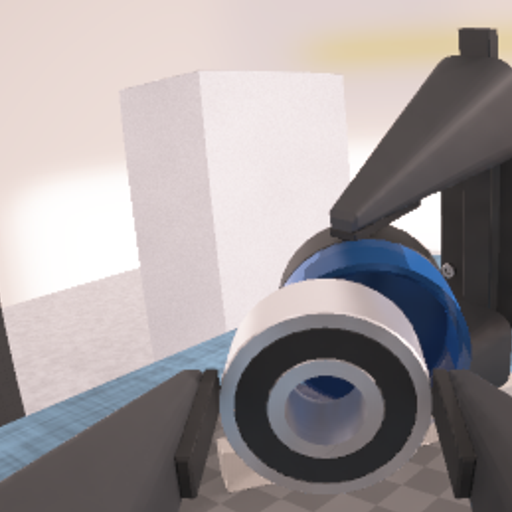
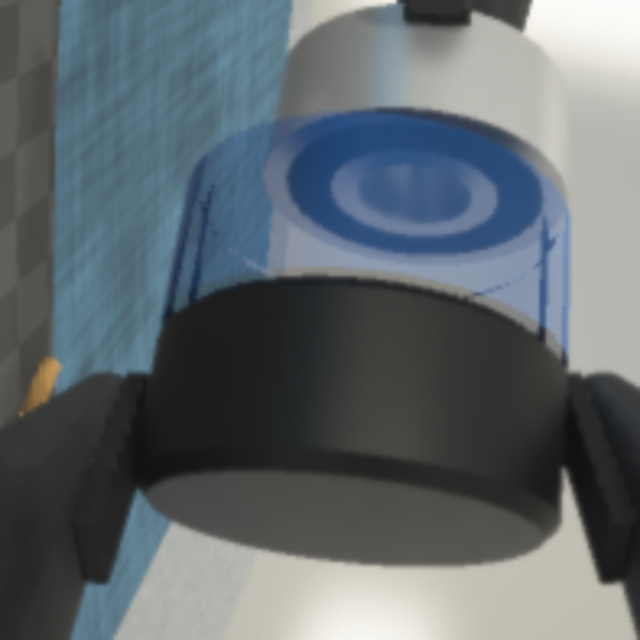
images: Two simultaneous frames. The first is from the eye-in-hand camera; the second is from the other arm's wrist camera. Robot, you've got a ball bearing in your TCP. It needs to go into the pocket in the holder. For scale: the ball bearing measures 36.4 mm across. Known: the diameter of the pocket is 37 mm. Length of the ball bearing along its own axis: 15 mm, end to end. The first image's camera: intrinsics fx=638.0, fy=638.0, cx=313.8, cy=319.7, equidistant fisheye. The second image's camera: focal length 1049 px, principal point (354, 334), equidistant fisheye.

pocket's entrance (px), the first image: (370, 360)
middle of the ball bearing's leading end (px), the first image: (325, 369)
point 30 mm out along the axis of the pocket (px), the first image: (381, 445)
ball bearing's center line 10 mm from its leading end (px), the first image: (325, 396)
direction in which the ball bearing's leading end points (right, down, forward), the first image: [0.01, -0.40, 0.92]
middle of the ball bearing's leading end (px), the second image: (414, 195)
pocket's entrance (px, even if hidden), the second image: (377, 223)
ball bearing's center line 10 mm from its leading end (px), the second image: (420, 127)
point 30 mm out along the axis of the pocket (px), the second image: (400, 12)
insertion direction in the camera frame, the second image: [-0.11, 0.92, -0.39]
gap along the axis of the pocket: 9.1 mm
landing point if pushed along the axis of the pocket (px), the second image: (408, 263)
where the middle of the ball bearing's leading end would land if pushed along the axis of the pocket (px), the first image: (325, 348)
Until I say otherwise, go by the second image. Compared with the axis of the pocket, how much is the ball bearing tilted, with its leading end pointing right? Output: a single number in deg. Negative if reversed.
0
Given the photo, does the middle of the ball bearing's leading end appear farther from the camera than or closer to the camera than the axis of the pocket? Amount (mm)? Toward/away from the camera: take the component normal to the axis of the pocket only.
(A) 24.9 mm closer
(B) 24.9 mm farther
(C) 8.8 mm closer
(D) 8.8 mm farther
D
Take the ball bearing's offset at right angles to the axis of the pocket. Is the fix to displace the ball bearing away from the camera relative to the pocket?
No
